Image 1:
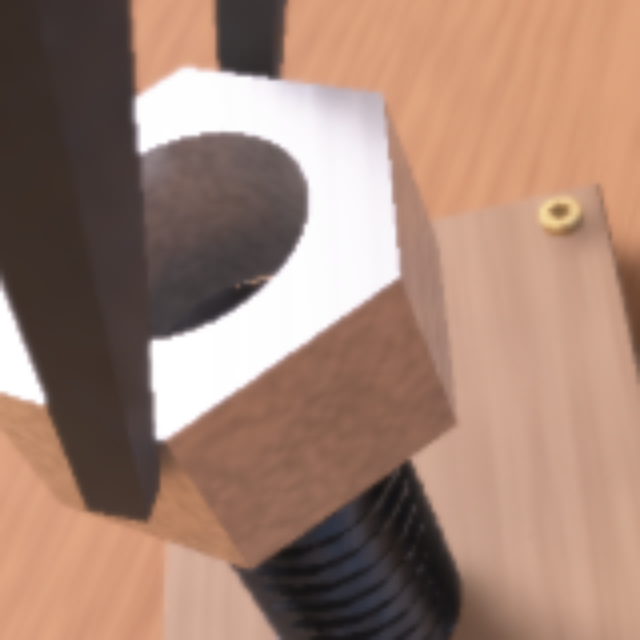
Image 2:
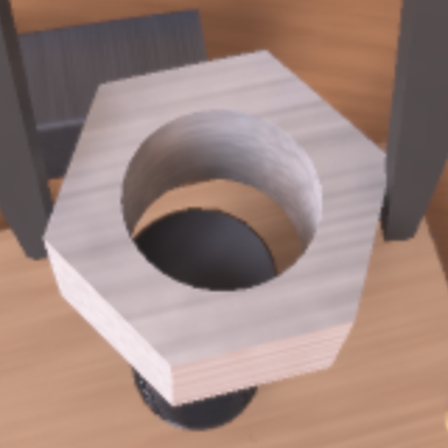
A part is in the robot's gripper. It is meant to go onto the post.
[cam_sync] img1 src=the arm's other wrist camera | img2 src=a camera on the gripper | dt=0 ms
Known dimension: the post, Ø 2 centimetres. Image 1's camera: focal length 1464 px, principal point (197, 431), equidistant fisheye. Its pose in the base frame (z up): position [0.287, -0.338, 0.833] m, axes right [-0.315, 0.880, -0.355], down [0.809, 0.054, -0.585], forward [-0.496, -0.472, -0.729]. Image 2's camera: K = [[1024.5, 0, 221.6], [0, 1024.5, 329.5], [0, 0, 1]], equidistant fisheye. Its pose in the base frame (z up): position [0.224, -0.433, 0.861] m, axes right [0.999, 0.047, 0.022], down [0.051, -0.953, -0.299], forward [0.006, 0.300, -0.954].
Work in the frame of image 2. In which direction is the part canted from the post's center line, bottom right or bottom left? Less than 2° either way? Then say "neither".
neither
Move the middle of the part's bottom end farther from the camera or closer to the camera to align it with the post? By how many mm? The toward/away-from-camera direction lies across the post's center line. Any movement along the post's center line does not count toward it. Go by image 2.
Closer, 2.3 mm
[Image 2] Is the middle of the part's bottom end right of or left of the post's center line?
Right
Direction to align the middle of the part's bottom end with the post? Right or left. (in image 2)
Left
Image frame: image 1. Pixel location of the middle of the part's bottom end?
(253, 373)
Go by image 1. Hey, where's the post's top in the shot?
(240, 363)
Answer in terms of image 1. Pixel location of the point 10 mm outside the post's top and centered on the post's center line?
(196, 283)
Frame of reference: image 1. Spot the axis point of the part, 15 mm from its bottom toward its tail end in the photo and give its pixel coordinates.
(184, 249)
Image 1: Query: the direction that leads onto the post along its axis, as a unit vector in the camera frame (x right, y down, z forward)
[0.36, 0.59, 0.73]
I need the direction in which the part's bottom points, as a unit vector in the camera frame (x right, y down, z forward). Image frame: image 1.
[0.36, 0.57, 0.74]
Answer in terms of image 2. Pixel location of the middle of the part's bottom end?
(215, 258)
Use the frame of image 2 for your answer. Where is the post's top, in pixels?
(197, 280)
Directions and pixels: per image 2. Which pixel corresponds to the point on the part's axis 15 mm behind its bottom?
(220, 204)
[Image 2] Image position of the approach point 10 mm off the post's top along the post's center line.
(197, 248)
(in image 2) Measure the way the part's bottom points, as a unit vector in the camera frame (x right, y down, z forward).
[-0.04, 0.30, 0.95]
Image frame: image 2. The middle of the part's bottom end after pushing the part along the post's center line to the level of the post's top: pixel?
(215, 262)
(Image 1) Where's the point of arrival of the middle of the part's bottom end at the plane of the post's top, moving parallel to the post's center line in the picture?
(259, 384)
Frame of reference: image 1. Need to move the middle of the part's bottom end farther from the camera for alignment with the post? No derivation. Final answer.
Yes
